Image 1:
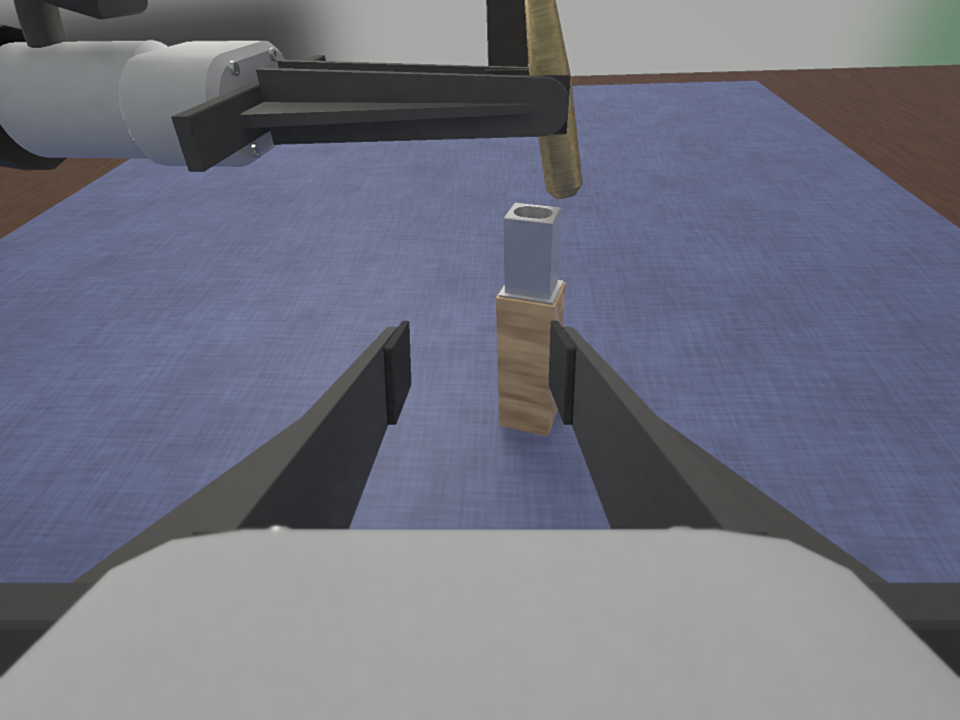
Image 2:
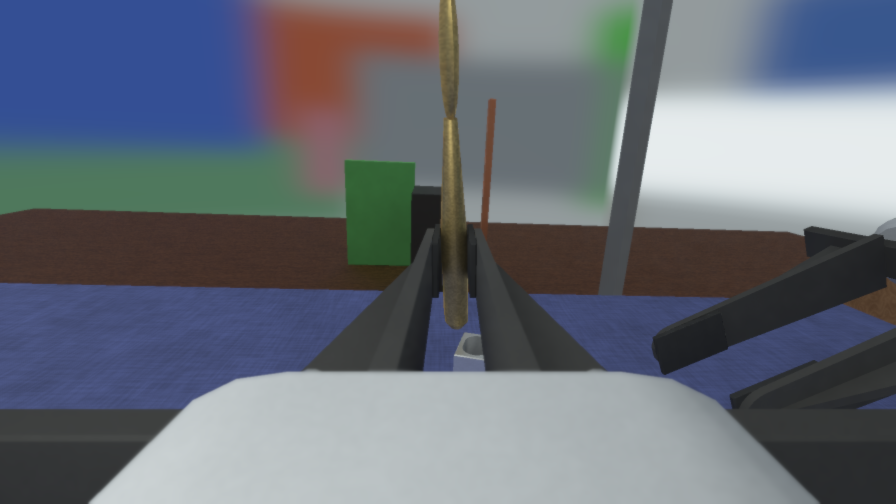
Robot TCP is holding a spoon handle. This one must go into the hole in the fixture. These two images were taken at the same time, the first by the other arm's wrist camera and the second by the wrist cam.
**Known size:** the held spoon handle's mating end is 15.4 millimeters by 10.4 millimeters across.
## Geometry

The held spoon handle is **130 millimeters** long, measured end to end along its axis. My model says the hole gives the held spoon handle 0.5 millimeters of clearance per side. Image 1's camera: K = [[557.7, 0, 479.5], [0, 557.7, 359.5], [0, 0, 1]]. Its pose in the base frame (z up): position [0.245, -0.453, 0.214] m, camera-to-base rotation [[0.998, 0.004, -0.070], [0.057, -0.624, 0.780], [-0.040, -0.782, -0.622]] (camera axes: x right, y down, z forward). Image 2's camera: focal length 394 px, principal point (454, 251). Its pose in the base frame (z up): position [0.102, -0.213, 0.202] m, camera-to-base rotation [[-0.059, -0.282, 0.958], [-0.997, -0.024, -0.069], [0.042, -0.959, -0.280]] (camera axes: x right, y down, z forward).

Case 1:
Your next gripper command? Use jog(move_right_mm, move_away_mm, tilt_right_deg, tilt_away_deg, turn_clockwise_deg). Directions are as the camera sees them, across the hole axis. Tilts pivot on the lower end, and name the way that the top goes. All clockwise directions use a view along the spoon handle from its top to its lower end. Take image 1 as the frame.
jog(-13.0, -8.9, 10, -4, 20)

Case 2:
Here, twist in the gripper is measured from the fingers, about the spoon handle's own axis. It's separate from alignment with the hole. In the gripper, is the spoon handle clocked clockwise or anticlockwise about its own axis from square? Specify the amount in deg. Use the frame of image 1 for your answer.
7° anticlockwise
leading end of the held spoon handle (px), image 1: (565, 195)
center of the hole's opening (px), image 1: (533, 212)
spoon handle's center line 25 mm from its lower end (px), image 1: (557, 133)
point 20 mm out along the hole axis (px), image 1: (534, 163)
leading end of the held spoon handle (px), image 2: (456, 323)
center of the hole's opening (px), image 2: (476, 345)
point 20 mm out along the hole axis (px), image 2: (479, 302)
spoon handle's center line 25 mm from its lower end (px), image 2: (454, 275)
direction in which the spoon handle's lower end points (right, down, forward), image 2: [0.02, 0.89, 0.45]
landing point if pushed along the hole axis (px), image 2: (455, 330)
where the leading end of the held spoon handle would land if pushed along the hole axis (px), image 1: (564, 203)

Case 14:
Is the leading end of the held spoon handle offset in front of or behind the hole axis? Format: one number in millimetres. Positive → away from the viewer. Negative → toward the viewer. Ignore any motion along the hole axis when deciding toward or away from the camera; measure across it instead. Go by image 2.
12.5

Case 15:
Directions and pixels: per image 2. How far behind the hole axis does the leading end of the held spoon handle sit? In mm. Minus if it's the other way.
12.5
